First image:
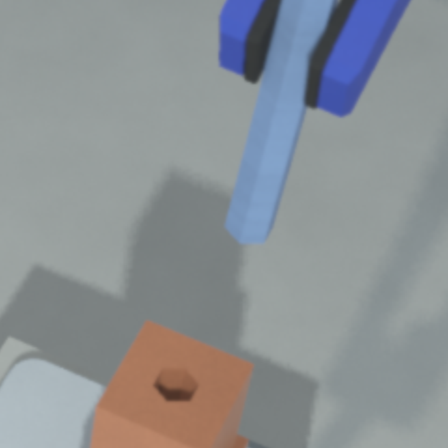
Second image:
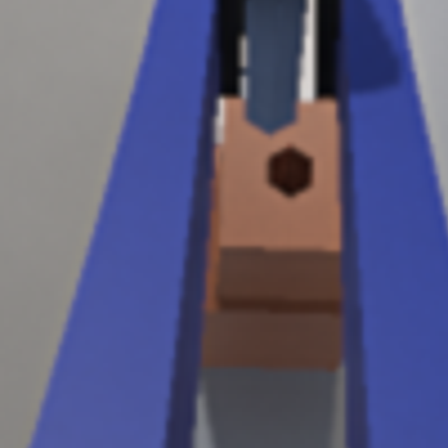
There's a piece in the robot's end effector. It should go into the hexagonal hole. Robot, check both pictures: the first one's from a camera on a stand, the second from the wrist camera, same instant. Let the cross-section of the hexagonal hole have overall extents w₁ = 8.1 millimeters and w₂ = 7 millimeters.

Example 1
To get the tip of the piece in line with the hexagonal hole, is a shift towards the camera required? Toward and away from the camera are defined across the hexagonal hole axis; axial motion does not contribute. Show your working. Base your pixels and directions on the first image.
The first image: lower end at (248, 228), hexagonal hole at (176, 384)
The second image: lower end at (270, 106), hexagonal hole at (290, 171)
Let g be the gap along the axis, d the offset away from the first image's camera, and s the offset to the right in the first image
s ≈ 6.5 mm
In the first image it looks 26.6 mm out along the axis: 0.61 g + 0.79 d - 0.01 s = 26.6
In the second image it looks 6.8 mm out along the axis: 0.35 g - 0.86 d - 0.38 s = 6.8
Solving: g = 37.8 mm, d = 4.6 mm
Final answer: yes

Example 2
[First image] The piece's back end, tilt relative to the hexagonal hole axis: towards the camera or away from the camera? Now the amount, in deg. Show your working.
If it were straight, the piece would be seen about 43° from end-on
It's seen about 43° from end-on
Its back end leans 43 - 43 = 0°
Final answer: 0 degrees

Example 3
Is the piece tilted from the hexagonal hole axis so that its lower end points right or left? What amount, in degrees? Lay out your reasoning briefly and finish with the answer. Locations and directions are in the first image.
Lower end at (248, 228)
30 mm back along its center line: (284, 93)
If it were straight, that would be at (278, 91)
The difference has a component of 6.7 px right
At about 6.93 px/mm, that's 6.7 / 6.93 = 1.0 mm
Its back end leans asin(1.0 / 30) = 2° that way, so its lower end points left
Final answer: left, 2 degrees
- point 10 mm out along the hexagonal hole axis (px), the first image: (182, 349)
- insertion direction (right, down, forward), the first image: [-0.02, 0.69, 0.72]
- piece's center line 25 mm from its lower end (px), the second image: (276, 17)
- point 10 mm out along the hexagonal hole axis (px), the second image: (295, 145)
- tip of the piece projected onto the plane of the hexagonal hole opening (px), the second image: (255, 211)
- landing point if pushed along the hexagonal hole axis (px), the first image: (216, 372)

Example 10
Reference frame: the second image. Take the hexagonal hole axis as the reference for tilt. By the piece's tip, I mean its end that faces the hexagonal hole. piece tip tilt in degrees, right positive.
2
